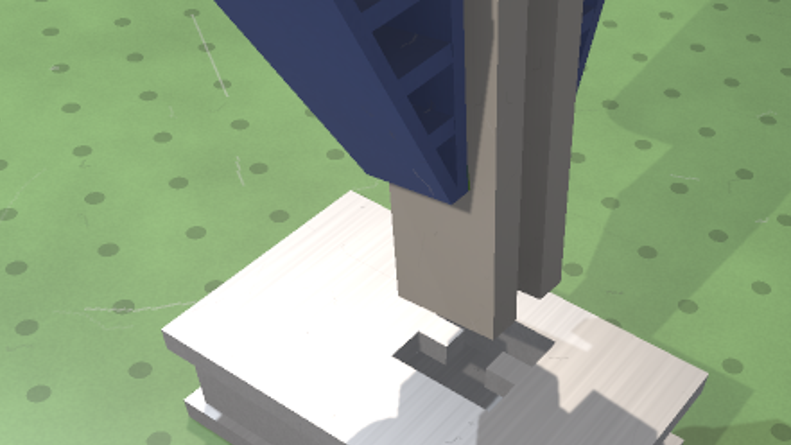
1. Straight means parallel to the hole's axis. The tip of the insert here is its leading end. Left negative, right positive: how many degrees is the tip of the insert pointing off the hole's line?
3°
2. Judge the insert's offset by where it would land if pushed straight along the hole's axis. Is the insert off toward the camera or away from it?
away
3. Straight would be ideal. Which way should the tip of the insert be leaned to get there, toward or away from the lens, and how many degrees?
Away from the lens, 6°
